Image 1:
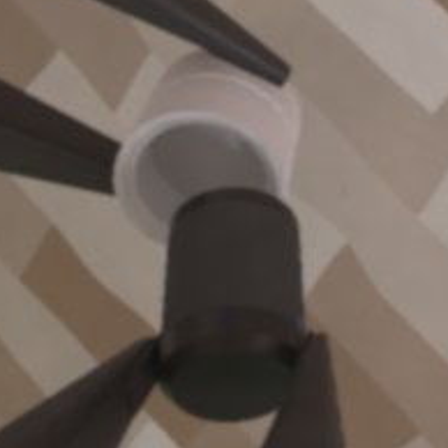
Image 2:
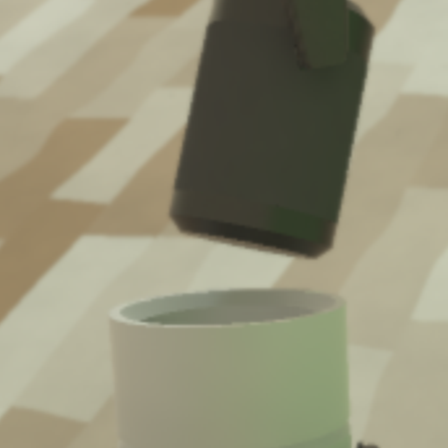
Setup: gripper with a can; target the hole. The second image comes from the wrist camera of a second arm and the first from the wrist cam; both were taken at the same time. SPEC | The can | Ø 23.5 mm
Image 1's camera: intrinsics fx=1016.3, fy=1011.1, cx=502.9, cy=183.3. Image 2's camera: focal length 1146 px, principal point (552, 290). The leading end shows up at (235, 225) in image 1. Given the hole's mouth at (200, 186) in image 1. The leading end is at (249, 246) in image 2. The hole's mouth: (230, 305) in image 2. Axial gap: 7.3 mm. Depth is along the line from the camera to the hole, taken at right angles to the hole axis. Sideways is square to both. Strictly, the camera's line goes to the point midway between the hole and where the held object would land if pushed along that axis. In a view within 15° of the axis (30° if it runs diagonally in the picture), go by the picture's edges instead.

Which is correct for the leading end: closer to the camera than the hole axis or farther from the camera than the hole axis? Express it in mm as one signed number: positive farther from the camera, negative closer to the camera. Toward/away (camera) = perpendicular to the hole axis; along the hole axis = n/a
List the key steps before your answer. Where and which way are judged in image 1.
Image 1: leading end at (235, 225), hole at (200, 186)
Image 2: leading end at (249, 246), hole at (230, 305)
Let g be the gap along the axis, d the offset away from image 1's camera, and s the offset to the right in image 1
s ≈ 8.2 mm
In image 1 it looks 4.7 mm out along the axis: 0.5 g + 0.86 d - 0.04 s = 4.7
In image 2 it looks 8.4 mm out along the axis: 0.99 g - 0.03 d + 0.16 s = 8.4
Solving: g = 7.2 mm, d = 1.7 mm
Answer: 1.7
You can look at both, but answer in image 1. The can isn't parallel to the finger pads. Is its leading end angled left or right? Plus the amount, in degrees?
Left, 9°
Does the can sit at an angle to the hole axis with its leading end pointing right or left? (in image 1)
Left
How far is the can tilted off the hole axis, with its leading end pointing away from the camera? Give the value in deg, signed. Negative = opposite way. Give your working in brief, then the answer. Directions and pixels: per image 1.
If it were straight, the can would be seen about 32° from end-on
It's seen about 45° from end-on
Its back end leans 45 - 32 = 13° farther from the camera, so its leading end points closer to the camera
Answer: -13
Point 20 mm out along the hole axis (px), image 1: (180, 241)
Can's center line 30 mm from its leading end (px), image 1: (234, 354)
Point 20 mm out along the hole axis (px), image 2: (222, 159)
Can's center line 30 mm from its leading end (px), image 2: (289, 44)
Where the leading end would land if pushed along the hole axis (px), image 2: (251, 295)
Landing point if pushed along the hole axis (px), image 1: (240, 206)
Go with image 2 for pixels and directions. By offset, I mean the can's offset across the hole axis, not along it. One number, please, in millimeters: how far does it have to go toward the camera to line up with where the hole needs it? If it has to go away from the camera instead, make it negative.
+7.8 mm
